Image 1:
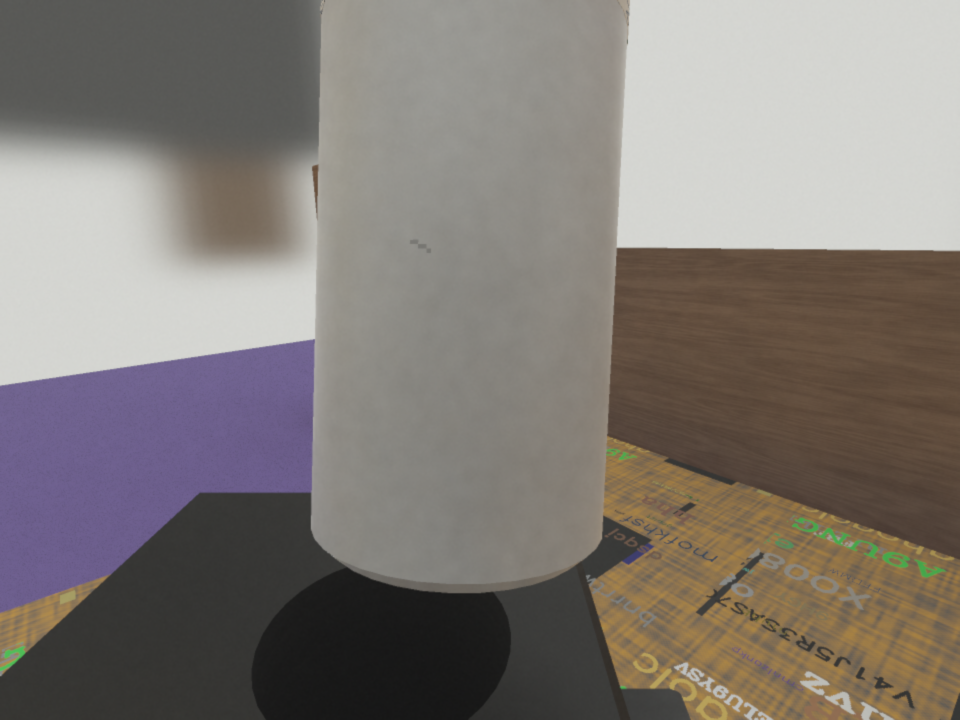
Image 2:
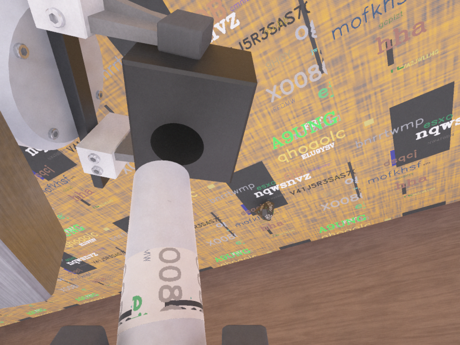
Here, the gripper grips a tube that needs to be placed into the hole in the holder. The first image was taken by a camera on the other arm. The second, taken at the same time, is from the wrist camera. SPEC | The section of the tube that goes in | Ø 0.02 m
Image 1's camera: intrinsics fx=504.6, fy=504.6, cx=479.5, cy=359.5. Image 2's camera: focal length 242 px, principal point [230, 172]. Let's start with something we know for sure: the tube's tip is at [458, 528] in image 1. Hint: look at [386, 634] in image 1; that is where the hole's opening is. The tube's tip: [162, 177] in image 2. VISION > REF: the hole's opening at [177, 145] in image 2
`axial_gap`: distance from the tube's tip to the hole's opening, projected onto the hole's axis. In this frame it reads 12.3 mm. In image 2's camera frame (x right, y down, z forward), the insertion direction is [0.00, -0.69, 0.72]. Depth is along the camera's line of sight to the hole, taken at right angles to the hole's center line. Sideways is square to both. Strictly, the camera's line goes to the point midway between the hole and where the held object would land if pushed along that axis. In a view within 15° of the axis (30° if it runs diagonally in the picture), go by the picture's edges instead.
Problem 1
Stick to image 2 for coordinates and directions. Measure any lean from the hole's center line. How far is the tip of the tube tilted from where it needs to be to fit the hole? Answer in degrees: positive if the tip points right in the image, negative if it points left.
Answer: -11°
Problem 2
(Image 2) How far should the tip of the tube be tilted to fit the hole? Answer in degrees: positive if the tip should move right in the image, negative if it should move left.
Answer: +11°
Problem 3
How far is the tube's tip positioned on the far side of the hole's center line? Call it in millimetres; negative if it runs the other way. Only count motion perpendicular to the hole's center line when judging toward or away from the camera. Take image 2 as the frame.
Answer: 6.8
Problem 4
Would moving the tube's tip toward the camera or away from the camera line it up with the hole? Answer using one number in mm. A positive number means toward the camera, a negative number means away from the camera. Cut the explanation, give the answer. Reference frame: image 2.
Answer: 6.8
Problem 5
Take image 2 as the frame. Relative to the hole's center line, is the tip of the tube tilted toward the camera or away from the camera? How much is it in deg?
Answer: 0 deg
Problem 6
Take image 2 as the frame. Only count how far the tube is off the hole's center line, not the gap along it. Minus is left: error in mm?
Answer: -2.4 mm
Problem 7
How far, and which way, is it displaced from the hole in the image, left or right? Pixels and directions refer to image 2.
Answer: 2.4 mm left
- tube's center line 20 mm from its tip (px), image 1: [468, 246]
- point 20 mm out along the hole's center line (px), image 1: [374, 409]
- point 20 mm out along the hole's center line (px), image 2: [168, 182]
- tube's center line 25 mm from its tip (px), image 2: [162, 238]
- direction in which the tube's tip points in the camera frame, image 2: [-0.19, -0.73, 0.66]
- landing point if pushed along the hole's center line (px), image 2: [168, 156]
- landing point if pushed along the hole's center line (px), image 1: [459, 669]
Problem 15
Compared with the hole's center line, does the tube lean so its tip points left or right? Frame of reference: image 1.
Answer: left
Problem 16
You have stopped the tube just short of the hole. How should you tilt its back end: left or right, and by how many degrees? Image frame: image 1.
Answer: Left, 4°
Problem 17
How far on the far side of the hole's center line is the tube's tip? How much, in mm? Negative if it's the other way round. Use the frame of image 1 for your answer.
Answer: -4.4
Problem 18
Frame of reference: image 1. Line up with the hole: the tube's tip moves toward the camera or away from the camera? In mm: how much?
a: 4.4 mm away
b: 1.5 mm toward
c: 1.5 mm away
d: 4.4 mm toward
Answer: a
